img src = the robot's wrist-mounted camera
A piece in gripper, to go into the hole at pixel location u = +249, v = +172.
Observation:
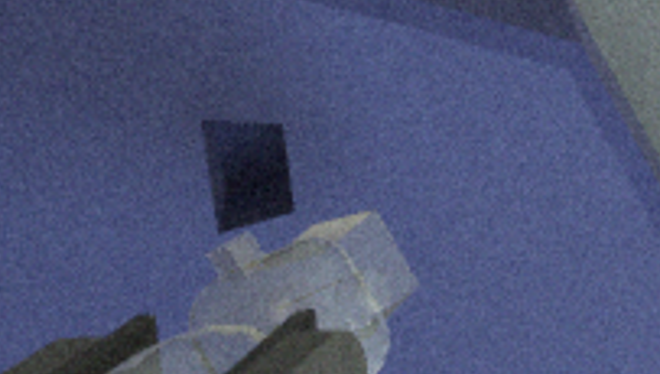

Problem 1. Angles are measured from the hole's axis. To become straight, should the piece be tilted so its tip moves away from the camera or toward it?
It should be tilted so its tip moves toward the camera.
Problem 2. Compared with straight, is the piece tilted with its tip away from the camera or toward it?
It's tilted with its tip away from the camera.
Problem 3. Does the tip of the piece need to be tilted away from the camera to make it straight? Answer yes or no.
no
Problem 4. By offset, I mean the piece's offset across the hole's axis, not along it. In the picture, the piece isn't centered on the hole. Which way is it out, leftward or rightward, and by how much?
Rightward, 8.6 mm
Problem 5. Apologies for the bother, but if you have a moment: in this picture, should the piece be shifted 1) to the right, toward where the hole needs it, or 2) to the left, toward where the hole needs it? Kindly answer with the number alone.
2
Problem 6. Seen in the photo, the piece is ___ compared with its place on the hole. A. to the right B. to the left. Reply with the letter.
A
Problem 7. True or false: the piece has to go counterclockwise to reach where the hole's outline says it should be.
False.
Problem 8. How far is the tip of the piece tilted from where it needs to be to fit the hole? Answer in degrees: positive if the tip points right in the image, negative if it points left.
+19°
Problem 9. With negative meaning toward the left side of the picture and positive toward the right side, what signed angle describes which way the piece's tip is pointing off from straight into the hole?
+19°
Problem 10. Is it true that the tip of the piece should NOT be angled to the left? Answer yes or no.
no
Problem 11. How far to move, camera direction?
1.8 mm toward the camera.
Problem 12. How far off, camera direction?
1.8 mm too far from the camera.
